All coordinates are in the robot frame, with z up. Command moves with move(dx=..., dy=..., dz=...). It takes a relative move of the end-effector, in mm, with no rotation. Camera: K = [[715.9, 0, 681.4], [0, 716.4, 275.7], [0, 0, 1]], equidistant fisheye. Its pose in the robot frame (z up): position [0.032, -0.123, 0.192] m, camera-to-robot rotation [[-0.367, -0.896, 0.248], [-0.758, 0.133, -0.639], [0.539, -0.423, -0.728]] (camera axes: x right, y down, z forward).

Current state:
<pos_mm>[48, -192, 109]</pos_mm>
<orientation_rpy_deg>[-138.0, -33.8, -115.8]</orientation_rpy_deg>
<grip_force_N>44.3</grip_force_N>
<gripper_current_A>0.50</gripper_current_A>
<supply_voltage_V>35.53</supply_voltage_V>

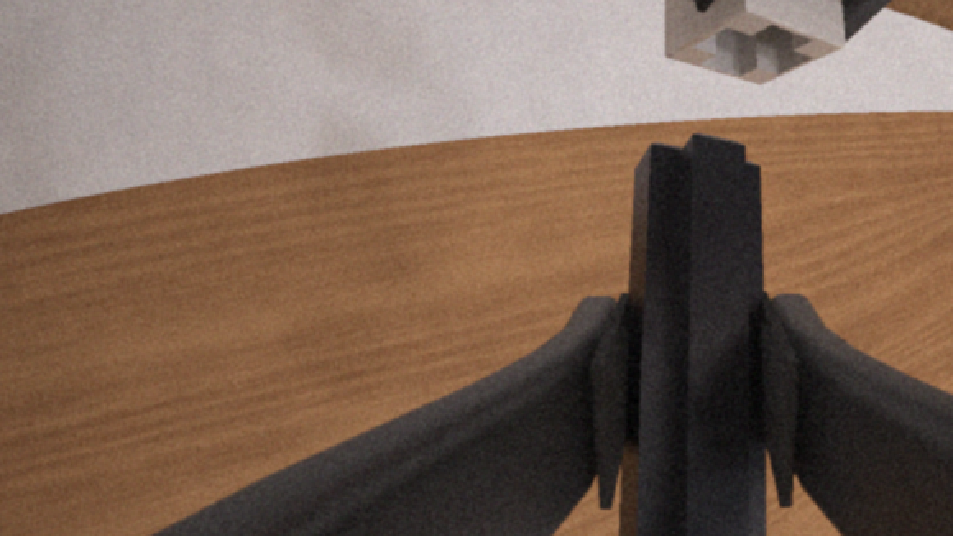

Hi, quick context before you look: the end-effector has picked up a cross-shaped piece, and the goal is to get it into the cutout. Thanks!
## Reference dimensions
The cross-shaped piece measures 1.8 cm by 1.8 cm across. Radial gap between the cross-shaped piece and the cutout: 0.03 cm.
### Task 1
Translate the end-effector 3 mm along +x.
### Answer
move(dx=3, dy=0, dz=0)
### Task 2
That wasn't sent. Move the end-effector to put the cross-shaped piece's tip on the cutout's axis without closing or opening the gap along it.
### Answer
move(dx=-4, dy=-6, dz=7)
